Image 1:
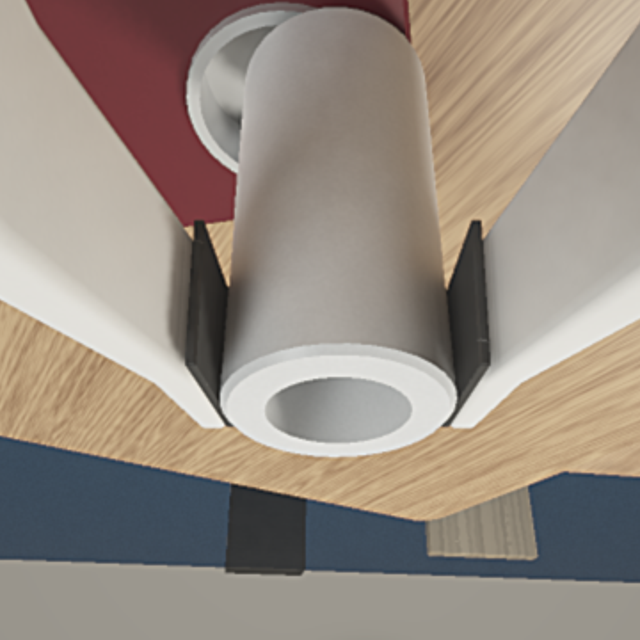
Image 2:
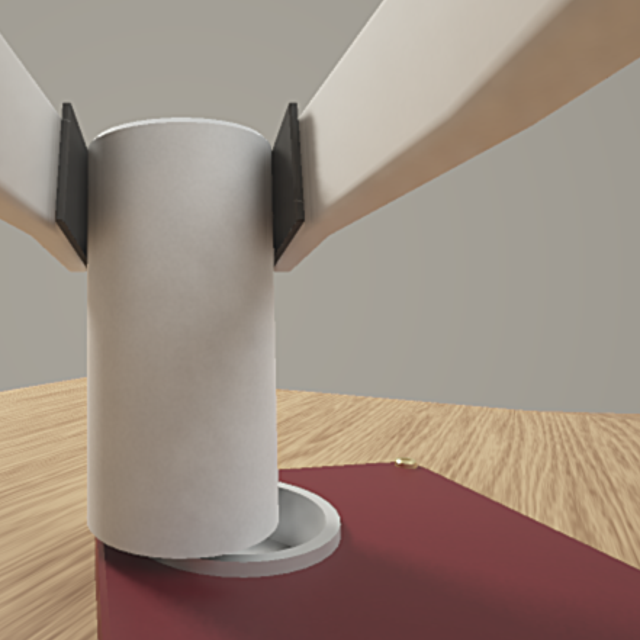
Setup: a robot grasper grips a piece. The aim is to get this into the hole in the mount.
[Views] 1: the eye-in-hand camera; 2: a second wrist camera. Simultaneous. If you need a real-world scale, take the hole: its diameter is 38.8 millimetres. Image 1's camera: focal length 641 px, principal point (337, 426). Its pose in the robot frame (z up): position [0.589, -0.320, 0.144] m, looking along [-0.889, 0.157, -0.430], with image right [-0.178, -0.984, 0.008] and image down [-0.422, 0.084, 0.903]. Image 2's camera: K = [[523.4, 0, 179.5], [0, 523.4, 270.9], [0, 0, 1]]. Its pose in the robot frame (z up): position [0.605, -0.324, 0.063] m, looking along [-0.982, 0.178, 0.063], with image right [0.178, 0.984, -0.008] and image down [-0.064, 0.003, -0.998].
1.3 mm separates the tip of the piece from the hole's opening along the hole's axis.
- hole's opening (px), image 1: (288, 111)
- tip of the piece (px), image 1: (335, 99)
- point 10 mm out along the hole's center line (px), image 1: (287, 144)
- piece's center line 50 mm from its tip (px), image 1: (337, 287)
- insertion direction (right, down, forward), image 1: [-0.01, -0.90, 0.43]
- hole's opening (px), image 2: (231, 510)
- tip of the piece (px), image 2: (182, 512)
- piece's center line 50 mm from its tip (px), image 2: (180, 267)
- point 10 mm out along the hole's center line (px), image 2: (230, 462)
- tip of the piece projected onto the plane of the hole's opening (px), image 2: (182, 519)
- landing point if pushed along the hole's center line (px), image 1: (335, 94)

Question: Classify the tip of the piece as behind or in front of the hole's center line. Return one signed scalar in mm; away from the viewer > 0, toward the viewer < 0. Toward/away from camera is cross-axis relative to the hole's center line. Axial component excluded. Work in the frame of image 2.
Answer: -5

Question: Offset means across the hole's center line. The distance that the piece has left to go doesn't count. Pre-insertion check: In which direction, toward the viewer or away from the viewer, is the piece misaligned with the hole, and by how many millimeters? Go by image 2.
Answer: Toward the viewer, 5 mm

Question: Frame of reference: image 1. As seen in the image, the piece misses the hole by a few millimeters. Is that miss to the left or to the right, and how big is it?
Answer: To the right, 10 mm

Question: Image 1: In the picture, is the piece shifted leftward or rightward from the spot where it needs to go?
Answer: It's shifted rightward.

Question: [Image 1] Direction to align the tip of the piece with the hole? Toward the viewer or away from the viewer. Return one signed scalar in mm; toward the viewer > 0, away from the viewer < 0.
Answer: -5

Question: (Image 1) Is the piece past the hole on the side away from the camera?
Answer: No
